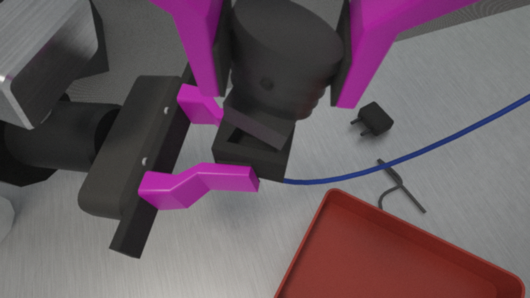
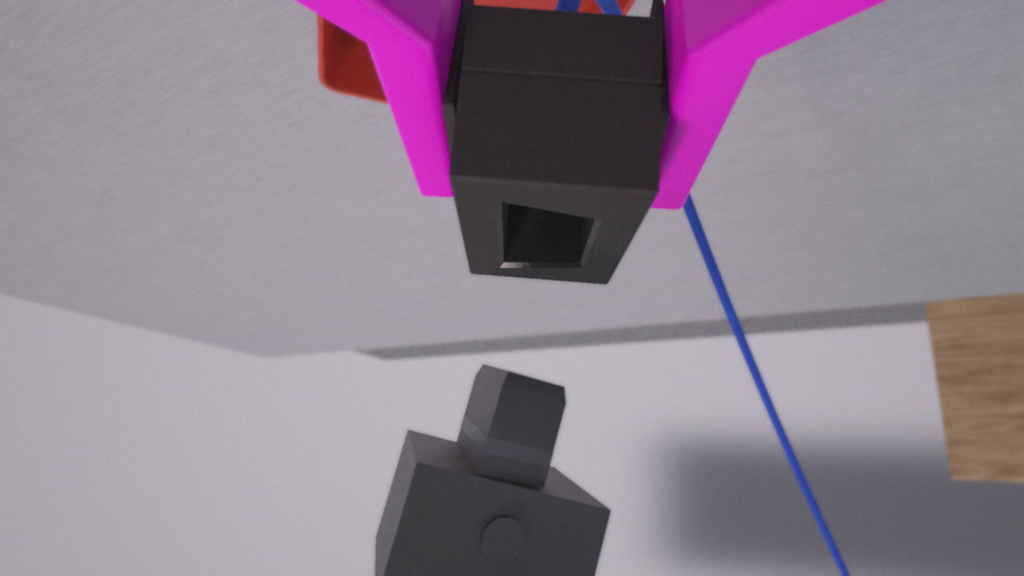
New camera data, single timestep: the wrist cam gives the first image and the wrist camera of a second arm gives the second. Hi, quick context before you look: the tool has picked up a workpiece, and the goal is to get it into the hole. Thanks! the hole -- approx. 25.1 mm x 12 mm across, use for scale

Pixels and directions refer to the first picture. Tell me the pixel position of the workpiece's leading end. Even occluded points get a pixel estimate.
(263, 120)
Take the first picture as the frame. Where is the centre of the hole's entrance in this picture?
(254, 135)
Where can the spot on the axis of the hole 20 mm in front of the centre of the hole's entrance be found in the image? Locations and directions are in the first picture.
(253, 113)
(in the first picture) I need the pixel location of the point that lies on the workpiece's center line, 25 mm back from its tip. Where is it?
(270, 97)
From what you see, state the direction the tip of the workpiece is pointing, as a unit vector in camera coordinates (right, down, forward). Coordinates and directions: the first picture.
[-0.10, 0.26, 0.96]
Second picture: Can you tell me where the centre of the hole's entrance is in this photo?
(544, 242)
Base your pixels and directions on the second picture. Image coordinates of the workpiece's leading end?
(522, 374)
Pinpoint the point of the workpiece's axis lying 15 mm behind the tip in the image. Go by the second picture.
(493, 480)
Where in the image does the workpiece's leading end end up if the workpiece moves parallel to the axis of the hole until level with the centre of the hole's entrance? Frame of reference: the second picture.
(531, 253)
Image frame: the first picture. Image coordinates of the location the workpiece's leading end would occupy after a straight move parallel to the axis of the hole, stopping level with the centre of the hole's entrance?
(263, 140)
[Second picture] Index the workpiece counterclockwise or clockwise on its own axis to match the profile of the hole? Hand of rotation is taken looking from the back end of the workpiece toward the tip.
Counterclockwise
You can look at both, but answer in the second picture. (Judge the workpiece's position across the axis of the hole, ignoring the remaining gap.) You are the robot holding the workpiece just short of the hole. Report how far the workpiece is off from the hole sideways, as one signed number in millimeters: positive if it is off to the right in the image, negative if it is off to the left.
-2 mm
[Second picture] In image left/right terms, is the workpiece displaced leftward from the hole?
Yes
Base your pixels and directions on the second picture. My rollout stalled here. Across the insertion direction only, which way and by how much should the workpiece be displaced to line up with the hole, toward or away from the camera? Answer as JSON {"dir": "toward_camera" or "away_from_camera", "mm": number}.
{"dir": "toward_camera", "mm": 5}
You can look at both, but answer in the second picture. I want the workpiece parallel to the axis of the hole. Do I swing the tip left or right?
Left
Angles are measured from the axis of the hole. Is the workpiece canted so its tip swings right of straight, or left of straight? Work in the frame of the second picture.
Right
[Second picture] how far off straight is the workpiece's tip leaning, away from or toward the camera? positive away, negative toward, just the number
-7.4°
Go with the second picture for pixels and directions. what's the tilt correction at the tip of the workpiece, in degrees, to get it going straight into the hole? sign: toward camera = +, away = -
-7.4°
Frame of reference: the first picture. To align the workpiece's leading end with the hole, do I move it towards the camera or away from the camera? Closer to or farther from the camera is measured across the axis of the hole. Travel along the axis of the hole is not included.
Away
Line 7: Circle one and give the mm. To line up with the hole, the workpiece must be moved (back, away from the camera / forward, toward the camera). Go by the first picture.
Back, away from the camera, 3 mm
